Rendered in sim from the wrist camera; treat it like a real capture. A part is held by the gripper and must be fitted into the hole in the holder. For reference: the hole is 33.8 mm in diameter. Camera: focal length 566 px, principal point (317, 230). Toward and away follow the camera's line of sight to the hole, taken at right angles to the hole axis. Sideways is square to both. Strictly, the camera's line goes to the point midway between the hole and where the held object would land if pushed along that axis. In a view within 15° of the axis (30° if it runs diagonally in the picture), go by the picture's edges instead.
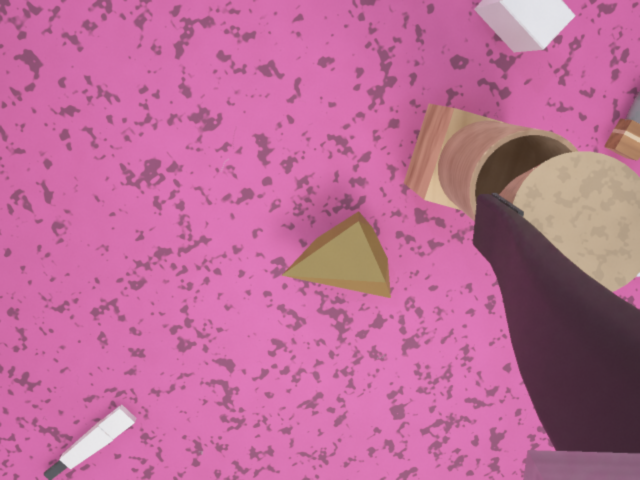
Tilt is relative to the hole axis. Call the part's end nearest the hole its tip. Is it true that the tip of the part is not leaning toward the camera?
Yes
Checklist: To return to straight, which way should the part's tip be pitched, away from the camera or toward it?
The tip should be pitched 8° toward the camera.
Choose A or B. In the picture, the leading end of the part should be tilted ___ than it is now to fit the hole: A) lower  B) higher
B
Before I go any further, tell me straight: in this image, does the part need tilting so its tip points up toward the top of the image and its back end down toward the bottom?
Yes
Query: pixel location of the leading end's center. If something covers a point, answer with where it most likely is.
(525, 229)
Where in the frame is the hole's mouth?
(529, 189)
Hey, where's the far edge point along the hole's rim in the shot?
(573, 215)
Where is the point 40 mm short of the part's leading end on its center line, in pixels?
(583, 224)
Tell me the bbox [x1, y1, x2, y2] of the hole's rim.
[475, 135, 583, 241]
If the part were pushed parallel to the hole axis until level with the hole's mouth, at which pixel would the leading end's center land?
(520, 225)
